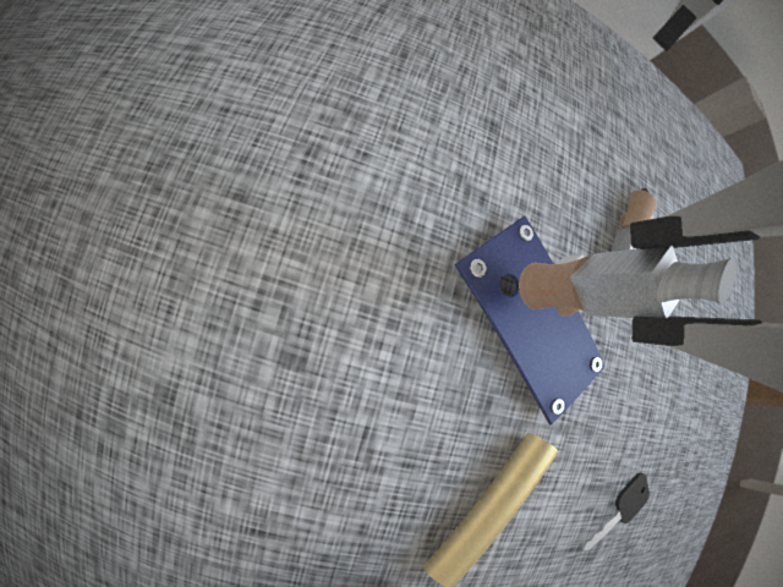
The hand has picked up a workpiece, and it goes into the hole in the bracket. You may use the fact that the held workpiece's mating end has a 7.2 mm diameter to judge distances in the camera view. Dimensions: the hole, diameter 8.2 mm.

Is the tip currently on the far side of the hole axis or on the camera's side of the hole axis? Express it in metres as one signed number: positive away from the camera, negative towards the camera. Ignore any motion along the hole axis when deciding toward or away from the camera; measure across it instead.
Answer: +0.0030
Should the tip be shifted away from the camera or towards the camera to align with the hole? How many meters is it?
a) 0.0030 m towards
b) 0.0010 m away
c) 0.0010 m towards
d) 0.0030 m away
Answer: a
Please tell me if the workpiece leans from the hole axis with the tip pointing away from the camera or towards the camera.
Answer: towards
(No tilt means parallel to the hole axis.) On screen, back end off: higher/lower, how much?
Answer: Lower, 6°
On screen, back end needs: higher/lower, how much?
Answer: Higher, 6°
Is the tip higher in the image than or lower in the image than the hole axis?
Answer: lower
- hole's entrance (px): [509, 285]
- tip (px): [521, 286]
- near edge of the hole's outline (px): [500, 287]
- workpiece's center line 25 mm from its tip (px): [571, 284]
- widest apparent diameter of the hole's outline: 23 px
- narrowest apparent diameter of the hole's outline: 19 px
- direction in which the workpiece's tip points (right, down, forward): [-0.31, 0.00, 0.95]
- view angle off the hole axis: 34°
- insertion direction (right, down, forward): [-0.26, 0.10, 0.96]
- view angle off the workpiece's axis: 38°
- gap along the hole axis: 0.0029 m
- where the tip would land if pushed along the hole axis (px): [517, 287]
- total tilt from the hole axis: 6°
